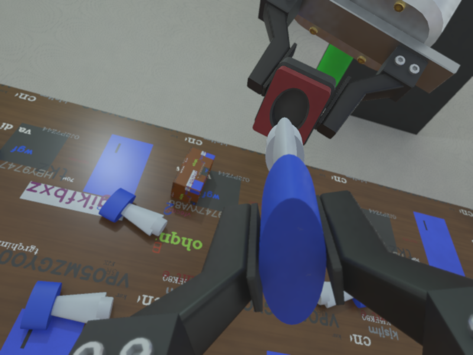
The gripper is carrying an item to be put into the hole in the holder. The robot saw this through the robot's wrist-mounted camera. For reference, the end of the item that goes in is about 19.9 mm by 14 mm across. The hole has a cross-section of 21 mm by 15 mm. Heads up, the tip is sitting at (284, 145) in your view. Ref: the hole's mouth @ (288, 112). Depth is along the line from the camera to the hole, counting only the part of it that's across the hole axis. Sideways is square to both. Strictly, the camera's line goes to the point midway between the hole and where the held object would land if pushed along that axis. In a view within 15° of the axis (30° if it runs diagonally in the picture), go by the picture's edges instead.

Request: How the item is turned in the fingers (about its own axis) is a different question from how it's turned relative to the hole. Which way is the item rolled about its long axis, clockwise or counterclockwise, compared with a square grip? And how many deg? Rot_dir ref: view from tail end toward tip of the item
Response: 7° clockwise
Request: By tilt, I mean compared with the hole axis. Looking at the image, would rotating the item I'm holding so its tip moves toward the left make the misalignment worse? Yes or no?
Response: Yes
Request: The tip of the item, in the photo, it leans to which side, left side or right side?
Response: left
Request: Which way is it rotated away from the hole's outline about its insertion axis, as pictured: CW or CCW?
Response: CCW
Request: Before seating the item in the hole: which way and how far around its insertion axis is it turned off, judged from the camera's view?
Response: counterclockwise 25°
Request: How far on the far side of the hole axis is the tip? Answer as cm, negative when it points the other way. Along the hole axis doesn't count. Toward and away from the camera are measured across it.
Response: 0.31
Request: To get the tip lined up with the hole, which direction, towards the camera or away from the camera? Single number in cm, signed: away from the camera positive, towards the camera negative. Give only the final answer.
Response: -0.31
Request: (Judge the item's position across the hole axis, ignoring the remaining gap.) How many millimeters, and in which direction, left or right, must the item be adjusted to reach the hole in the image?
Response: 4.6 mm, left
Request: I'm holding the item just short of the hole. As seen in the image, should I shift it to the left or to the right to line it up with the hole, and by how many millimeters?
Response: To the left, 4.6 mm
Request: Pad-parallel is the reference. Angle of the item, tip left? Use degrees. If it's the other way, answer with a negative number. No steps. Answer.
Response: -2
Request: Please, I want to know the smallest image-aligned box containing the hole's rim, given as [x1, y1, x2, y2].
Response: [271, 90, 307, 132]
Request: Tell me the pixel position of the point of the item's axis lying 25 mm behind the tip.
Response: (286, 179)
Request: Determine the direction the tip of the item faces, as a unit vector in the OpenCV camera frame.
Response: [0.09, -0.51, 0.85]
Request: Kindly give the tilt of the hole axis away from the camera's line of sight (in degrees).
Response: 19
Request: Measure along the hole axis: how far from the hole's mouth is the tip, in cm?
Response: 2.79 cm
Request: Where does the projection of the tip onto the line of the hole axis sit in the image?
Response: (276, 133)
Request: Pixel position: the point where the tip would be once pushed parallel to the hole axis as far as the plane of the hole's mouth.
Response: (294, 122)
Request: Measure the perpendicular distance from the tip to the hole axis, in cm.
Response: 0.55
